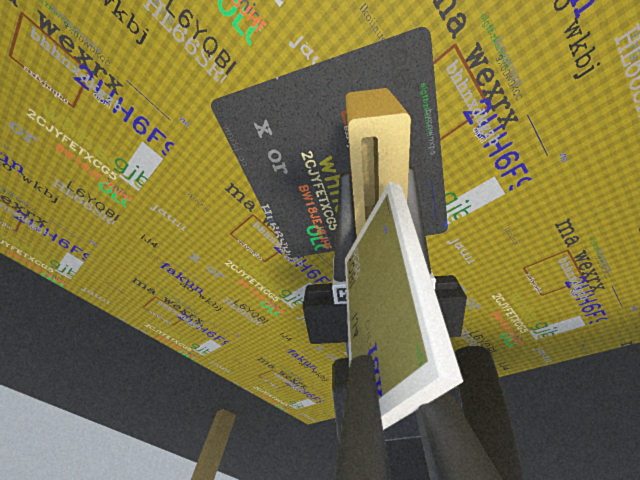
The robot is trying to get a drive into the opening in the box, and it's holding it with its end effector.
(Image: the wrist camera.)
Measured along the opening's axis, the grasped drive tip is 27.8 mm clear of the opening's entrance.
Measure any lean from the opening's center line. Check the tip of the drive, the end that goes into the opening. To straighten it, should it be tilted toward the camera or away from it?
Away from it
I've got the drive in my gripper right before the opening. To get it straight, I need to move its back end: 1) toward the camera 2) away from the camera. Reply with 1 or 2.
1
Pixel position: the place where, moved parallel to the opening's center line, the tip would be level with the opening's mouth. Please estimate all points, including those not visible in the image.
[366, 200]
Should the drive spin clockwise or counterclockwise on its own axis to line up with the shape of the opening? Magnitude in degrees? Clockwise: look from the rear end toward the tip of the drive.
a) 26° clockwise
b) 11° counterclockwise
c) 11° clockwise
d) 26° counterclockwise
d
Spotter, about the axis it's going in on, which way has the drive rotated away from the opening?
Clockwise
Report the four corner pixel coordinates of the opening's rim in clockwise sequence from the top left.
[360, 137], [377, 135], [379, 227], [365, 229]
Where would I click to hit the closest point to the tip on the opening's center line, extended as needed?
[376, 212]
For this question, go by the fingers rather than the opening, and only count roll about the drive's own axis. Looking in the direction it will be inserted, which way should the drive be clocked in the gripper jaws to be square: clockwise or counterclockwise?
Counterclockwise
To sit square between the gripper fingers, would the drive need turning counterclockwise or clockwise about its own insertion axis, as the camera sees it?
Counterclockwise
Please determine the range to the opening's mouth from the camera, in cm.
16.9 cm
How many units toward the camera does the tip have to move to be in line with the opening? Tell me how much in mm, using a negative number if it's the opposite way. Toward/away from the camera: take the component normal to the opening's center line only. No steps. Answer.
7.7
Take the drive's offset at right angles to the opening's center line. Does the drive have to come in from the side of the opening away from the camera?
Yes
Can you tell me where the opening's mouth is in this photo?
[371, 187]
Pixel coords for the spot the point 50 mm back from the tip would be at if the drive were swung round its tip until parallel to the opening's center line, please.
[381, 301]
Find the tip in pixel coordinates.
[370, 226]
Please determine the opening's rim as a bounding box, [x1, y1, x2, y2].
[360, 135, 379, 229]
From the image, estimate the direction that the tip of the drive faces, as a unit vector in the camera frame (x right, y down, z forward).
[0.01, -0.68, 0.73]
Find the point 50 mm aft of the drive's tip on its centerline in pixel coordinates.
[382, 312]
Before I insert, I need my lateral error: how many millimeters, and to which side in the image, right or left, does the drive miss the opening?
4.1 mm, left
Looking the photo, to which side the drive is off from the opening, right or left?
Left
